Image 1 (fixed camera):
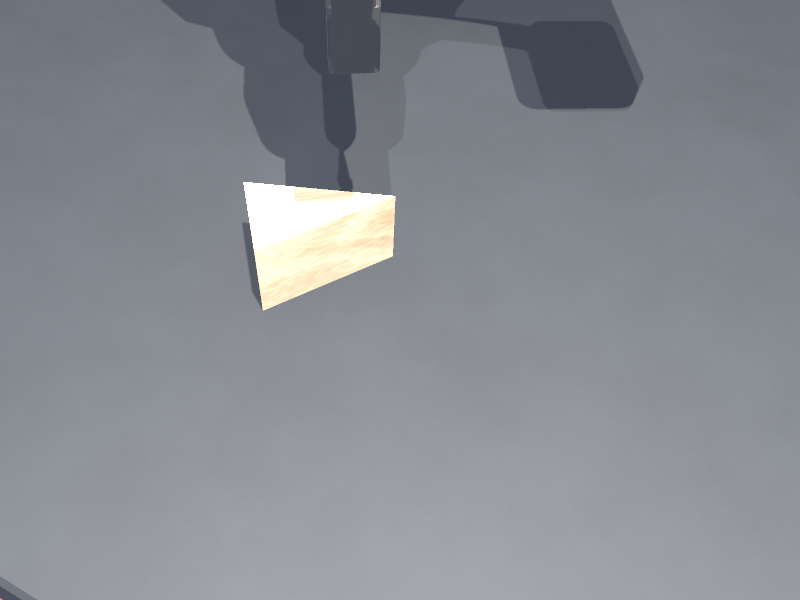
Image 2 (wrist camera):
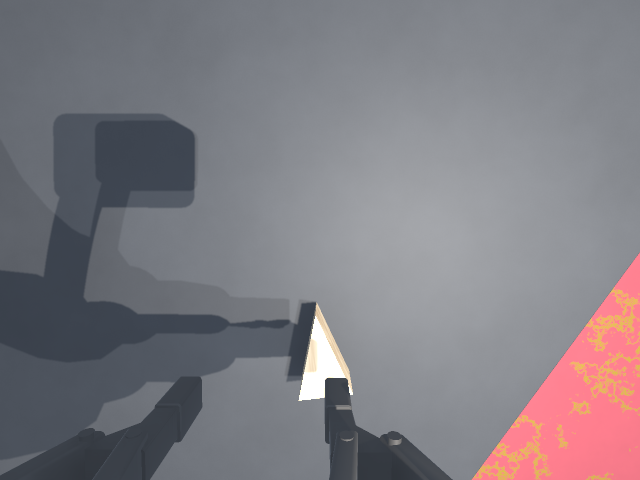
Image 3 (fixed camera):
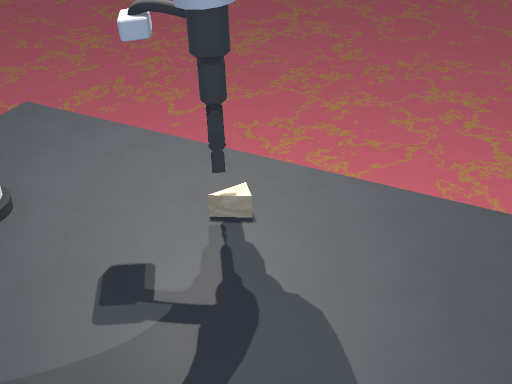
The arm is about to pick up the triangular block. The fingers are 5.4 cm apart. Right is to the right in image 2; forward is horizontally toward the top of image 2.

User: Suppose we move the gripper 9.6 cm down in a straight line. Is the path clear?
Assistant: No
